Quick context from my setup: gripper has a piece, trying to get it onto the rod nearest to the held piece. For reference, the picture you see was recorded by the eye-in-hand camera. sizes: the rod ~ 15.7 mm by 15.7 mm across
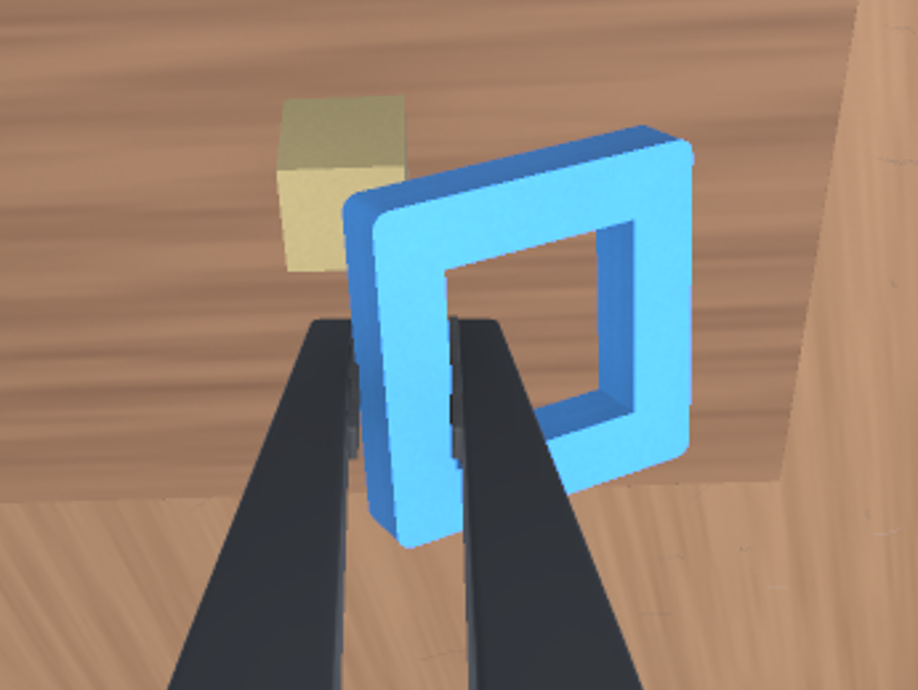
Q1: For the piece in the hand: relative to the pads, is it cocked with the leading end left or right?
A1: Left
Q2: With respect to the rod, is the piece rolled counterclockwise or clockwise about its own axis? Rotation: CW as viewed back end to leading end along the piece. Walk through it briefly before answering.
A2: Across its leading end, its midline runs from [503, 156] to [516, 474]
Matched to the rod, that would run from [496, 158] to [522, 471]
So it's rolled about 2° clockwise
Final answer: Clockwise
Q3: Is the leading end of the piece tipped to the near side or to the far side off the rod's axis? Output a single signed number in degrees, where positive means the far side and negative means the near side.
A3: 17
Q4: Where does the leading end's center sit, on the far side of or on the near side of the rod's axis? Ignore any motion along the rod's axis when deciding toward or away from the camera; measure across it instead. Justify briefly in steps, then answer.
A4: Leading end at [510, 322], rod at [344, 220]
Gap along the axis ≈ 21.7 mm
Pushed straight on, it lands at [501, 211]
Its miss has a component of 6.2 px to the near side
Scale that way ≈ 6.55 px/mm
Offset = 6.2 / 6.55 = 0.9 mm
Final answer: Near side
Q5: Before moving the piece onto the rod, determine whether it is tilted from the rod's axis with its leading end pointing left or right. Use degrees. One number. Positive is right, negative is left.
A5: -28
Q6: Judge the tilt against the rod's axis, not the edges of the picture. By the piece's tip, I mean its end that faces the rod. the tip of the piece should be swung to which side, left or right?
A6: right
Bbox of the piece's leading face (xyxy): [339, 121, 652, 522]
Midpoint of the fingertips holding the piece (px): [404, 330]
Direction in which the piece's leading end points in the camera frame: [-0.46, -0.35, 0.82]
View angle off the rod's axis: 36 degrees
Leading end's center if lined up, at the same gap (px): [338, 331]
